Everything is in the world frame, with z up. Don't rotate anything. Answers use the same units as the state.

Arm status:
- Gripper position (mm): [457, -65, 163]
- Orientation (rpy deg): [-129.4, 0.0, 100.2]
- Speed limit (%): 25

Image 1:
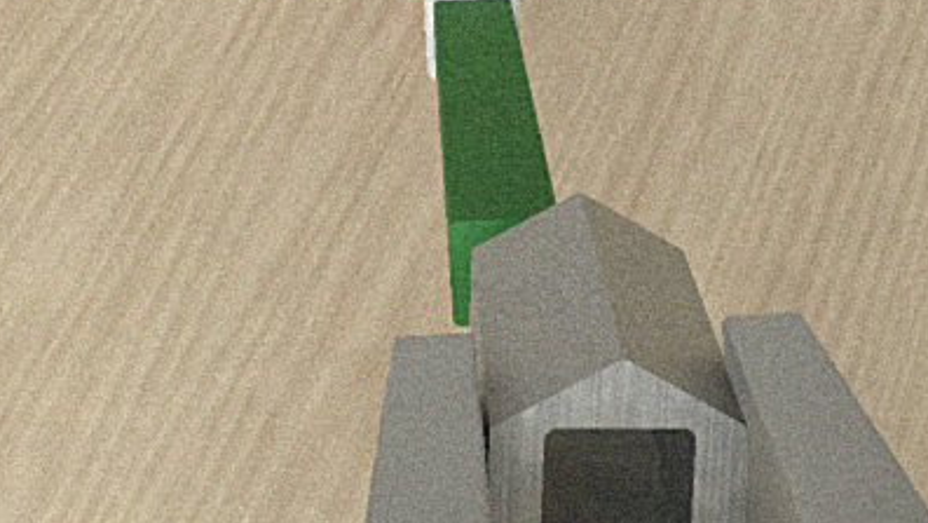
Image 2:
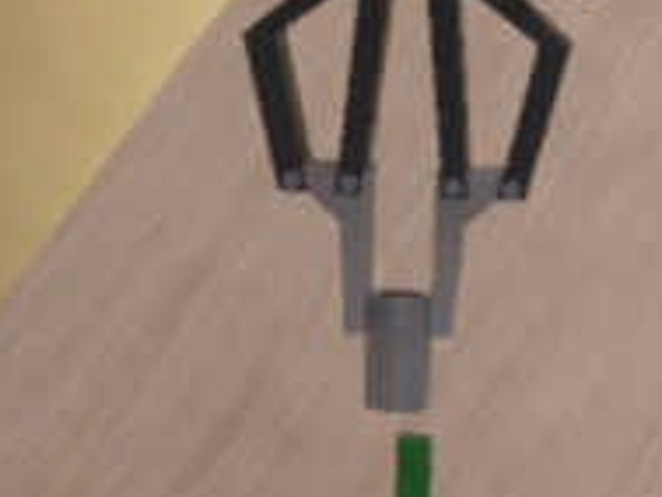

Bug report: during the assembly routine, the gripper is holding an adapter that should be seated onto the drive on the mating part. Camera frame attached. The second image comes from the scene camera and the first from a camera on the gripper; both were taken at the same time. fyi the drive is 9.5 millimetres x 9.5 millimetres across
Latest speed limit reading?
25%
